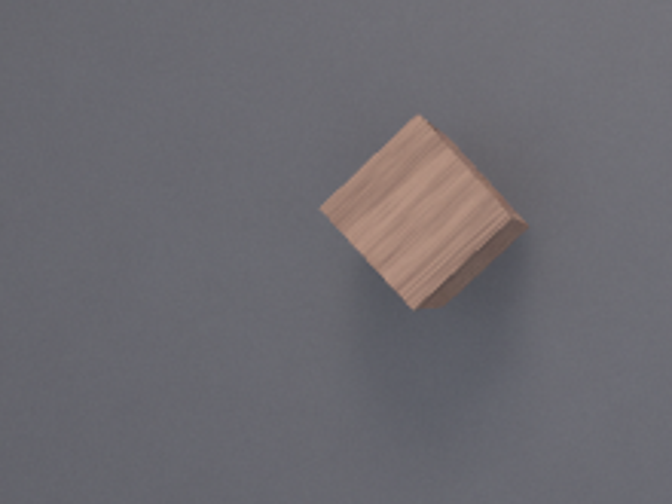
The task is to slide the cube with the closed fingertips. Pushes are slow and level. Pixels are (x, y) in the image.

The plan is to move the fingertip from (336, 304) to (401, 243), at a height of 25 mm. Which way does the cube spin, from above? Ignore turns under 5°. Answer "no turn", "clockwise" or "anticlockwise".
no turn
